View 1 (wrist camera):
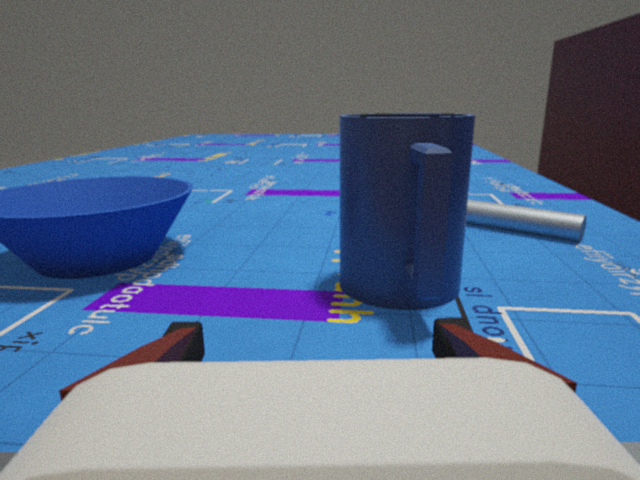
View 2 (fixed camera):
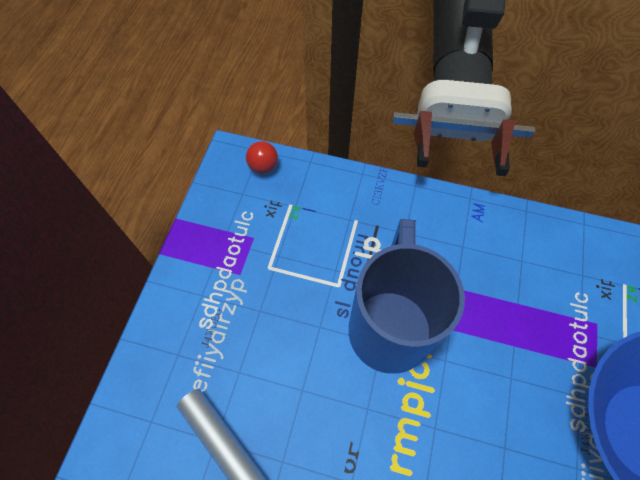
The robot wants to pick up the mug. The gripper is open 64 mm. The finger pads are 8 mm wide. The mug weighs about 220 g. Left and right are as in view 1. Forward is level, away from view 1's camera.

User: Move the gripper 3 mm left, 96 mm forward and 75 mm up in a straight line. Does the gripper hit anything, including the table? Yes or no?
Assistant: No
